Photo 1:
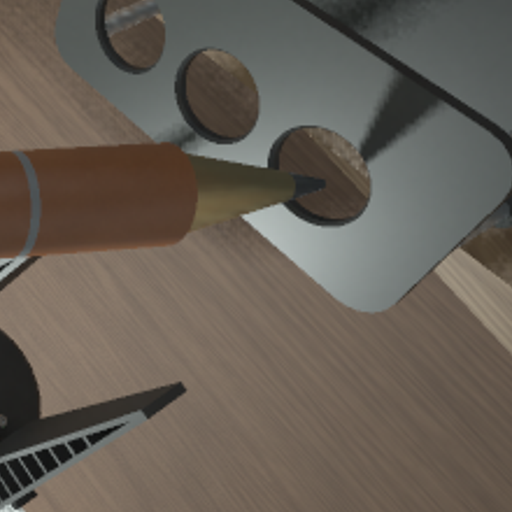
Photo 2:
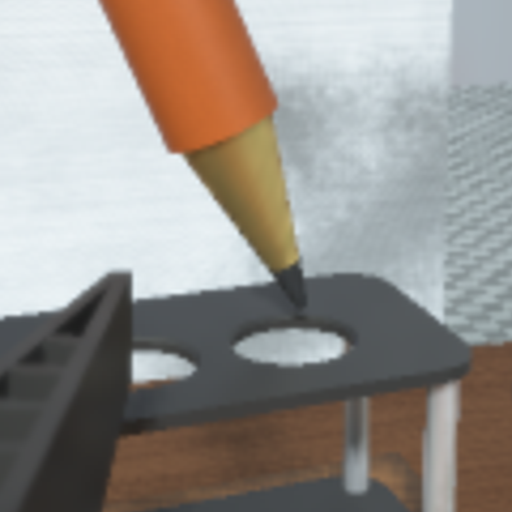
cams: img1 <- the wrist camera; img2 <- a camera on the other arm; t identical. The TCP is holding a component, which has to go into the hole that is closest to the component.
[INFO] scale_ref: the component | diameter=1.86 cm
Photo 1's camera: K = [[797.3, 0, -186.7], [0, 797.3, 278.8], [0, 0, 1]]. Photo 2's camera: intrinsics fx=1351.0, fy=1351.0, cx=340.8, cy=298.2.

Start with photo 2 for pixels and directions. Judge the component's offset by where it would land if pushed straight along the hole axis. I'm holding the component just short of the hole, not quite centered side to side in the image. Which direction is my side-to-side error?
Rightward.
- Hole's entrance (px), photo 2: (292, 338)
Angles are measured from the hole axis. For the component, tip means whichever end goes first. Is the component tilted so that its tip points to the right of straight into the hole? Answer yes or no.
yes
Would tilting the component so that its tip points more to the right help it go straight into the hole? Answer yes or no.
no
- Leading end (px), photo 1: (322, 184)
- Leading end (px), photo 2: (302, 306)
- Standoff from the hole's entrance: 3.9 mm
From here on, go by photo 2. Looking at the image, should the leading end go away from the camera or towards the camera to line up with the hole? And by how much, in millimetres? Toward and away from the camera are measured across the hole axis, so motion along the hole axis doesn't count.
3.9 mm towards
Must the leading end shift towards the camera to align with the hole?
Yes
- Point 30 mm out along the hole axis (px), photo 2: (289, 154)
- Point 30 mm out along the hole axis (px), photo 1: (200, 241)
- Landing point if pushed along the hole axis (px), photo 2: (303, 329)
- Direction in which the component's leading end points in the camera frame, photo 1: [0.98, -0.08, 0.16]
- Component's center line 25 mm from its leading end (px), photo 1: (199, 192)
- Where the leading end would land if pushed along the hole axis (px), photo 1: (337, 175)
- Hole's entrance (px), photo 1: (316, 177)
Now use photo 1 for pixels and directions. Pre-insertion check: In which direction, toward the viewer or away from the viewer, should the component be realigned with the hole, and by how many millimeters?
Away from the viewer, 3.9 mm
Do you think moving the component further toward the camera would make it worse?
Yes
